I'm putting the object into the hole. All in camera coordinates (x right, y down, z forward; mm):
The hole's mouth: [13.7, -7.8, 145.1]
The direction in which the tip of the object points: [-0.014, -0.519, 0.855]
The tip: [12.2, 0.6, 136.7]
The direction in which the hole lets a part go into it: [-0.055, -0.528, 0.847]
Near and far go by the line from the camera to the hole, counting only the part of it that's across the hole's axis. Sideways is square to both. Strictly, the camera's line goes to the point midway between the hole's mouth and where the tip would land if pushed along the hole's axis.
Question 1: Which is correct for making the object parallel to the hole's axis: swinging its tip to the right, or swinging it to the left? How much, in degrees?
2° left

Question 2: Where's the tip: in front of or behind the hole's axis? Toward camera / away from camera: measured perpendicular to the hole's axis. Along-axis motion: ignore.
Behind

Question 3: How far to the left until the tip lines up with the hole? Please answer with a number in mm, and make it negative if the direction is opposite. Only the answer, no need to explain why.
-3

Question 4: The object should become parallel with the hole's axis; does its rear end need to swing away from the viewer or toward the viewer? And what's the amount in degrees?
1° away
